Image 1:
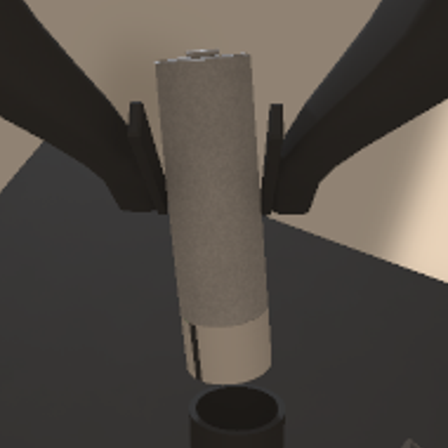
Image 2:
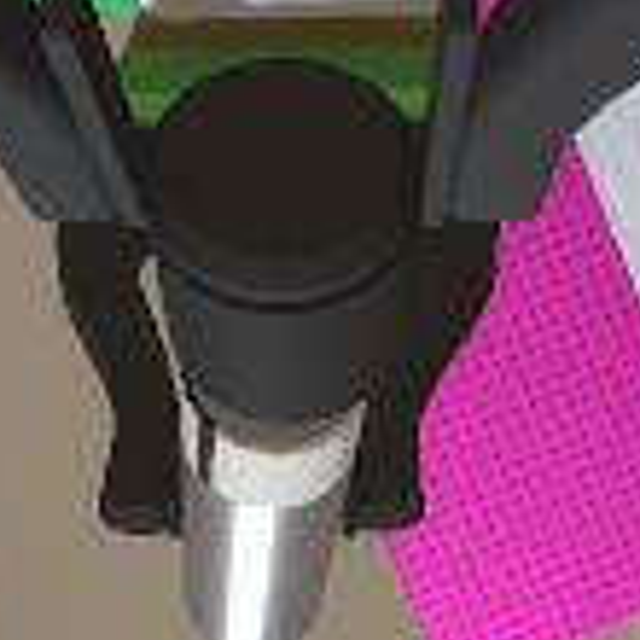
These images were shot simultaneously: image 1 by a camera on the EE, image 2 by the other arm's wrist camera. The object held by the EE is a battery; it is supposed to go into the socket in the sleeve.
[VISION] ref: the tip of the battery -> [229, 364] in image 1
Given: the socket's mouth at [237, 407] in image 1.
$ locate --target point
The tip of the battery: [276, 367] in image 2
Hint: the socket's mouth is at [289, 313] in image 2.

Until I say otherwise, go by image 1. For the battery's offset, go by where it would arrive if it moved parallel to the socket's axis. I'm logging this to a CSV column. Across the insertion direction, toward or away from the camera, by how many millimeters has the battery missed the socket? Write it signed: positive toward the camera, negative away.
0.9

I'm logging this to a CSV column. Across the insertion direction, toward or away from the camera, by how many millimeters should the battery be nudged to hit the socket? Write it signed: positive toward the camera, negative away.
-0.9

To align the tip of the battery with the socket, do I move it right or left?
right

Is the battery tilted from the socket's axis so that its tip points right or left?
right

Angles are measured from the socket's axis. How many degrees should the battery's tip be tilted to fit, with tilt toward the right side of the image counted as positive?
-5°
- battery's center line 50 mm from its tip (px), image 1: [208, 134]
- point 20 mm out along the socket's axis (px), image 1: [237, 329]
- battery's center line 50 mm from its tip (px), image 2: [257, 553]
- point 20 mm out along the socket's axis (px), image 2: [296, 413]
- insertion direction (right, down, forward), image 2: [0.00, -0.58, -0.82]
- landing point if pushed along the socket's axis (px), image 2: [270, 305]
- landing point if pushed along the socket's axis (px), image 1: [229, 409]
